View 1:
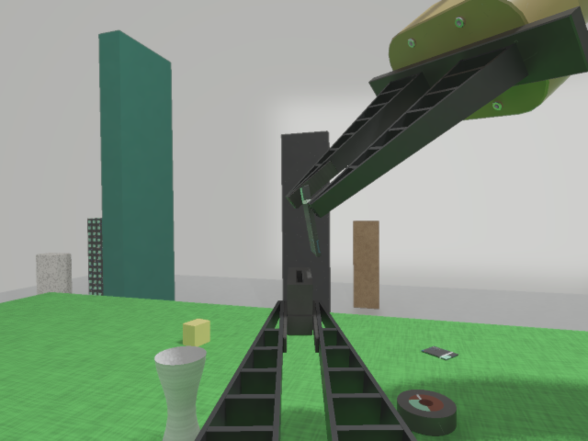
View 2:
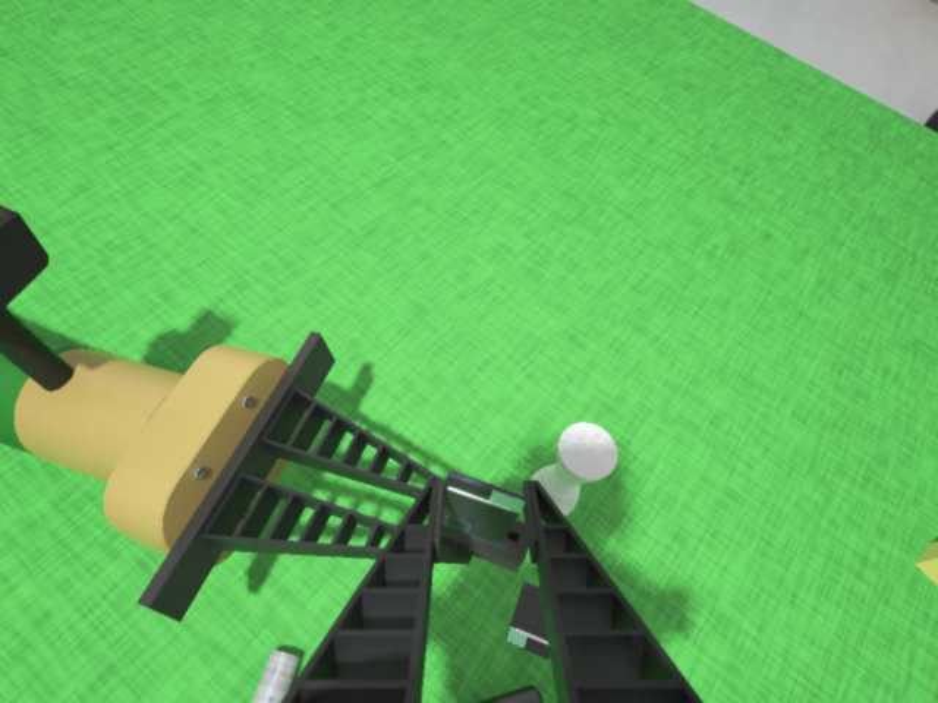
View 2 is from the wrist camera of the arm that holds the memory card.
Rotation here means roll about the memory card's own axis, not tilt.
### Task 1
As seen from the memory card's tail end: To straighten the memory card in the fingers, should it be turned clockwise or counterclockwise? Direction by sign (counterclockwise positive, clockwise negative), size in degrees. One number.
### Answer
+16
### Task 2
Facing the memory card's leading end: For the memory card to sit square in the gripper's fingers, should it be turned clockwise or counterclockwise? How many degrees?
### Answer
clockwise, 16 degrees
